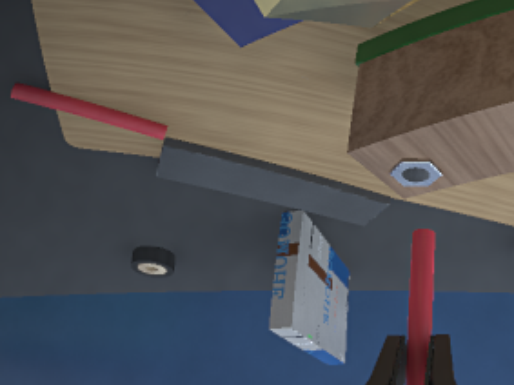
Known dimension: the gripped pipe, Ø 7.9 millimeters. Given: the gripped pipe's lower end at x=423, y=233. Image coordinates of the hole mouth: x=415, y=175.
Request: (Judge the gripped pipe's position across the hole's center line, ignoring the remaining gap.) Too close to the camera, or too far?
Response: Too close.

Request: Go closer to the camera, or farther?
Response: Farther.

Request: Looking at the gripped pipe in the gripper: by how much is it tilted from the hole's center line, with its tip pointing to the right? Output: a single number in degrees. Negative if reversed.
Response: 1

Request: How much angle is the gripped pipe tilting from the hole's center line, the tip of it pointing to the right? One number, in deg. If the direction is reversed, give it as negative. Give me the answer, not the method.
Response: 1
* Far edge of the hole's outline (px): x=415, y=182
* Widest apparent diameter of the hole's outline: 28 px
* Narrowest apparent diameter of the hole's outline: 15 px
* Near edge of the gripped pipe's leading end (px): x=424, y=228
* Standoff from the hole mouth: 25.6 mm
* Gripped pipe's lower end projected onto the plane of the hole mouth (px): x=425, y=171
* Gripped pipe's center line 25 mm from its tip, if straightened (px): x=422, y=301
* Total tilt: 1 degree
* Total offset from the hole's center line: 4.3 mm
